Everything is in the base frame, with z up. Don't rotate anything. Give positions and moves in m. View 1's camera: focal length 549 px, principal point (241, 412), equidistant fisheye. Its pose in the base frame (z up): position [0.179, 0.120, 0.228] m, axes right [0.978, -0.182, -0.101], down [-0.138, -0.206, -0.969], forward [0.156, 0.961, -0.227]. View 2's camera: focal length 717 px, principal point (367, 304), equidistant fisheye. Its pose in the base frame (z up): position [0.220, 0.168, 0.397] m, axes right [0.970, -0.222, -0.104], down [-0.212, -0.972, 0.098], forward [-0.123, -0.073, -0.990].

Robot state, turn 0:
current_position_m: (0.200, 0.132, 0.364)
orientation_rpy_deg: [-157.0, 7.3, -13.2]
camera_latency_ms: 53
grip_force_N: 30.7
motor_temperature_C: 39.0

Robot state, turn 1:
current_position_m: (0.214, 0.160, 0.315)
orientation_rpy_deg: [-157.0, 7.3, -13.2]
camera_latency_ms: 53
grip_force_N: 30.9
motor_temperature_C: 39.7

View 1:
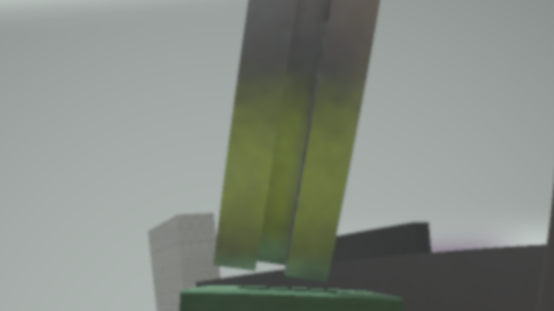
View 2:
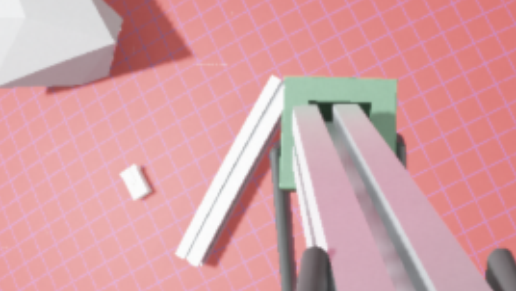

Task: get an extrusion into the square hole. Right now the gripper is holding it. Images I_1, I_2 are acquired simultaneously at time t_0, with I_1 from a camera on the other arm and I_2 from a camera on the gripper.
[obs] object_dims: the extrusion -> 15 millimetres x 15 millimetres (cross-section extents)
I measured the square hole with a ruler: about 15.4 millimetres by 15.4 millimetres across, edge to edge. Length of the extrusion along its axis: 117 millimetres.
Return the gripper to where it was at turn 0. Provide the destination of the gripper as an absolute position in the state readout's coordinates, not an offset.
(0.200, 0.132, 0.364)
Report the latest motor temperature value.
39.7 C
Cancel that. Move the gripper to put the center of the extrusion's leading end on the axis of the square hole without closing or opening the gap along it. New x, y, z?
(0.217, 0.161, 0.315)
